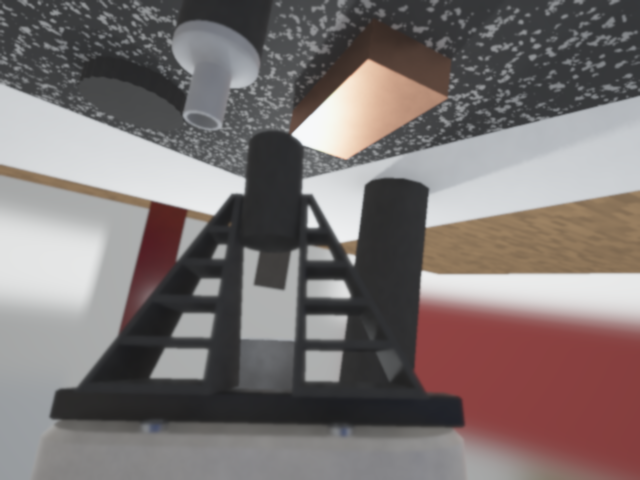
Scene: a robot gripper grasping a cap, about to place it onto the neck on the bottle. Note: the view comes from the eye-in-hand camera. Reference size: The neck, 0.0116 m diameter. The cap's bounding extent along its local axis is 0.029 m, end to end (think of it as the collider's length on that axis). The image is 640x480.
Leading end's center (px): (276, 146)
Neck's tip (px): (202, 121)
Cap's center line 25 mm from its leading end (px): (271, 228)
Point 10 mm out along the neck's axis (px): (195, 151)
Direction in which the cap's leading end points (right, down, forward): [0.02, -0.94, 0.34]
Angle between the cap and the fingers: 0°
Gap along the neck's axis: 7 mm
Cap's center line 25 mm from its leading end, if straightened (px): (260, 231)
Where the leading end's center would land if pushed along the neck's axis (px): (280, 123)
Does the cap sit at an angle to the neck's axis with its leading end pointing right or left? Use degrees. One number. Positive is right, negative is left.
-5
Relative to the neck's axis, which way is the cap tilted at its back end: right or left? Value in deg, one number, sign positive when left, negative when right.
-5
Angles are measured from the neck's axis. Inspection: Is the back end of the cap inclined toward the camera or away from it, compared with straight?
The back end is inclined 11° toward the camera.
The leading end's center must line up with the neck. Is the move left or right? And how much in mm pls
Left, 22 mm
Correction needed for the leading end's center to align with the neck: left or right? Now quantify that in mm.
Left, 22 mm
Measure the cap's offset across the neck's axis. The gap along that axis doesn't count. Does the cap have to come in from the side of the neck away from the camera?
No
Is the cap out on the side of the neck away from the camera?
No
